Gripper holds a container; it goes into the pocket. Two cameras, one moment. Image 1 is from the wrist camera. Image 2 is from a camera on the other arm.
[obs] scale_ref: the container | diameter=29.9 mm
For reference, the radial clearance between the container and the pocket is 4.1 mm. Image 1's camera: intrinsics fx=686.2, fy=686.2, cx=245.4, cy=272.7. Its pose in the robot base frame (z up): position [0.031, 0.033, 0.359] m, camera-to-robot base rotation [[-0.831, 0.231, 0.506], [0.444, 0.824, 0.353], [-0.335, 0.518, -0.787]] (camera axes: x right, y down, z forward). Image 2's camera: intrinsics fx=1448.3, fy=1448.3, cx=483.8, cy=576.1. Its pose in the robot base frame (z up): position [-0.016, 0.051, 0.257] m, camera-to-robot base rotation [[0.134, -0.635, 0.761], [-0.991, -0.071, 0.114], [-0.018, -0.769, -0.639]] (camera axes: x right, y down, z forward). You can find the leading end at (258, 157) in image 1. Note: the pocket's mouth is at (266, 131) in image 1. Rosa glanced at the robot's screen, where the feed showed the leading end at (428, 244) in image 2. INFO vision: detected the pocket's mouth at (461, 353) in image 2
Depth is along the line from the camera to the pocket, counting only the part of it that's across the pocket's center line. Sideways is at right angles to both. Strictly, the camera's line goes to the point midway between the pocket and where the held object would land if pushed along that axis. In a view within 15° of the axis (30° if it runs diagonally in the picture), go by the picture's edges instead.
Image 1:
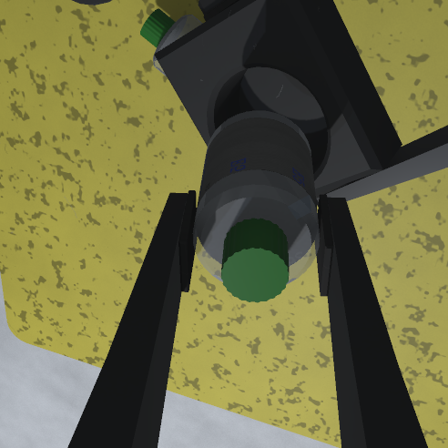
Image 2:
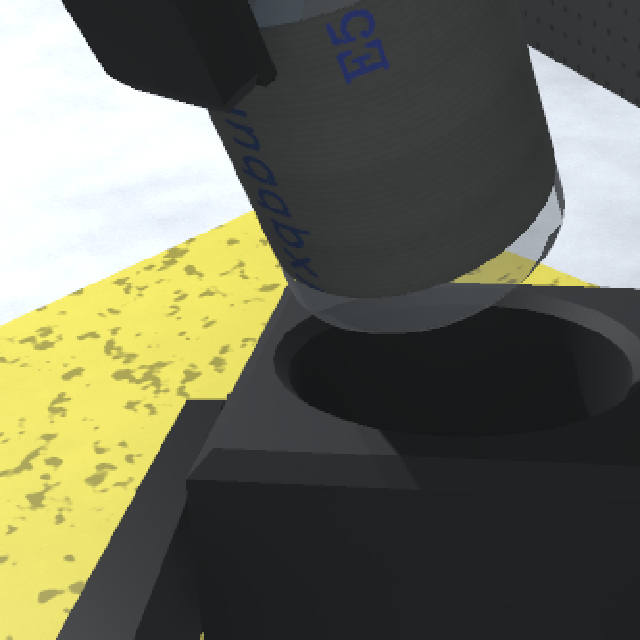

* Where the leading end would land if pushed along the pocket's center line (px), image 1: (277, 138)
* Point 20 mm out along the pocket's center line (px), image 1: (235, 159)

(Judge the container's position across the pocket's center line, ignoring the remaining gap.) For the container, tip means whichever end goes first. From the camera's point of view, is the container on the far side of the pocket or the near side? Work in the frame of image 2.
The near side

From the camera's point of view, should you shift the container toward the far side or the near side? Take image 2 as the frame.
The far side

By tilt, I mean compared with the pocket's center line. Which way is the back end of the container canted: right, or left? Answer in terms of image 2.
It's canted left.
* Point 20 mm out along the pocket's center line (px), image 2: (462, 172)
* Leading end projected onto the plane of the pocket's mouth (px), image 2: (429, 361)

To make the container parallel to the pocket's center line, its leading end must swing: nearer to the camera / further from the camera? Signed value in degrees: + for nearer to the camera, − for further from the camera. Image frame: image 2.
21
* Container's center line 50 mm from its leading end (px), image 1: (255, 258)
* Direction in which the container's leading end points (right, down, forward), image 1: [0.03, -0.59, 0.80]
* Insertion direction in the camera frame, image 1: [0.46, -0.53, 0.71]
